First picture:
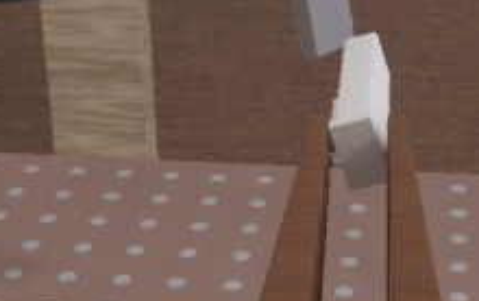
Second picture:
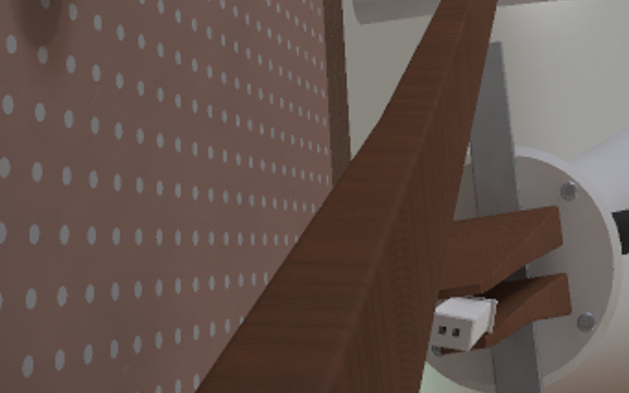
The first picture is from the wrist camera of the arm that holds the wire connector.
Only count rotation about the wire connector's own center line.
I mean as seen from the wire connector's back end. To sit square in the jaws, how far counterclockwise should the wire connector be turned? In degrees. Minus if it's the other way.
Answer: -17.0
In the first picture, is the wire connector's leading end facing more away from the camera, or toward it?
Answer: away
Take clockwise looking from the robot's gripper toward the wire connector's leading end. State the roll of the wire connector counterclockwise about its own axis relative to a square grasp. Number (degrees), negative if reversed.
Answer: 17.0
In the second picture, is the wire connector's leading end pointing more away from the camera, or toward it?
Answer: toward
